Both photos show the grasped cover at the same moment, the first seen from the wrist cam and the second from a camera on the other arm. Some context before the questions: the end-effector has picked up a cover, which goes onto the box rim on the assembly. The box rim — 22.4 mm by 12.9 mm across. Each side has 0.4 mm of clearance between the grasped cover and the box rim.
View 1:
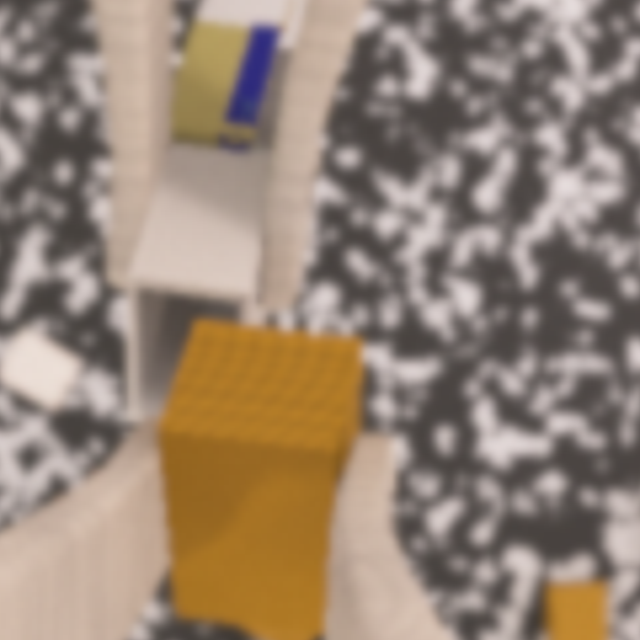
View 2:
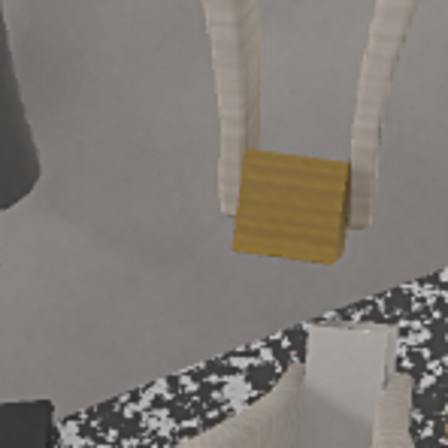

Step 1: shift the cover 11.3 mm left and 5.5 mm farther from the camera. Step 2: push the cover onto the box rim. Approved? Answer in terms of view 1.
No. Swing the cover's back end 4 degrees right and 4 degrees farther from the camera, pivoting on its leading end. Roll it 5 degrees clockwise, as seen from its back end. Then make that move, and guide it straight on.

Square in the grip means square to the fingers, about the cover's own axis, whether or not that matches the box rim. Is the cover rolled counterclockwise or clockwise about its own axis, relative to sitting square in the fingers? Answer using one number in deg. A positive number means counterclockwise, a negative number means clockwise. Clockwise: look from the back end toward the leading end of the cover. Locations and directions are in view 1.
0
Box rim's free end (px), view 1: (186, 360)
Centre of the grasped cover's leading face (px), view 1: (281, 424)
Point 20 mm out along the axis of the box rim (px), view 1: (151, 499)
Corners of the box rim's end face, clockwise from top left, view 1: (128, 276), (249, 293), (239, 437), (128, 421)
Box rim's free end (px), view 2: (356, 325)
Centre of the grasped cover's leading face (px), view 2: (291, 253)
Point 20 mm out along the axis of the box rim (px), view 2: (367, 210)
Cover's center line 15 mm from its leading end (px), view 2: (304, 166)
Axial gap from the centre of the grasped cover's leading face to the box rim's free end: 11.3 mm
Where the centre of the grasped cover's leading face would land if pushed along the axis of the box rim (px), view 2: (285, 320)
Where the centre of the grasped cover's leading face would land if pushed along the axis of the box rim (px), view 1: (295, 348)

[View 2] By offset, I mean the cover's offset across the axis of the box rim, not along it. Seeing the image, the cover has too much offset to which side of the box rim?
The left

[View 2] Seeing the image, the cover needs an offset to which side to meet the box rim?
The right

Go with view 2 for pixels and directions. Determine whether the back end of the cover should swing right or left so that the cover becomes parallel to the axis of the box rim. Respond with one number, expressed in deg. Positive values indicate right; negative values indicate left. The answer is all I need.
-2
